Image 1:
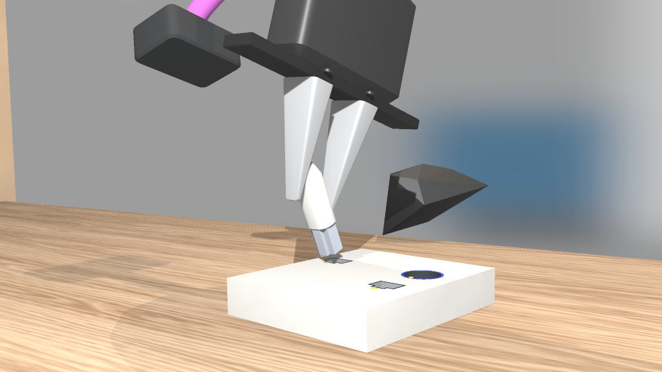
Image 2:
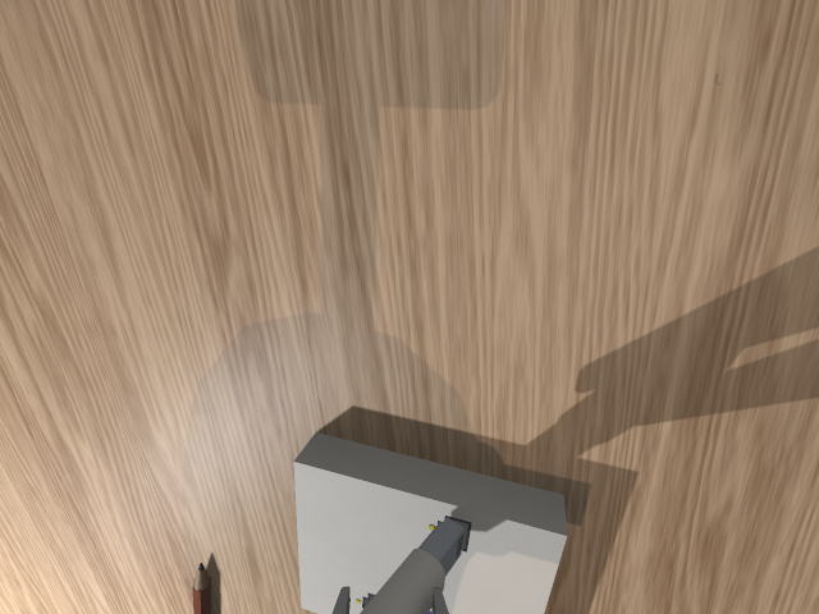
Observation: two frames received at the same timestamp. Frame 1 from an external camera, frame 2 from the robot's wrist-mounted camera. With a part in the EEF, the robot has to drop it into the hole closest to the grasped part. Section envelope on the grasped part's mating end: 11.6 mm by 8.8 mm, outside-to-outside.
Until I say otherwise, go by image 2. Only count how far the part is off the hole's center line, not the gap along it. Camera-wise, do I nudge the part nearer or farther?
farther
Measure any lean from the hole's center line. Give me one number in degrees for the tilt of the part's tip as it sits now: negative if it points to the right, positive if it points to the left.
-21°
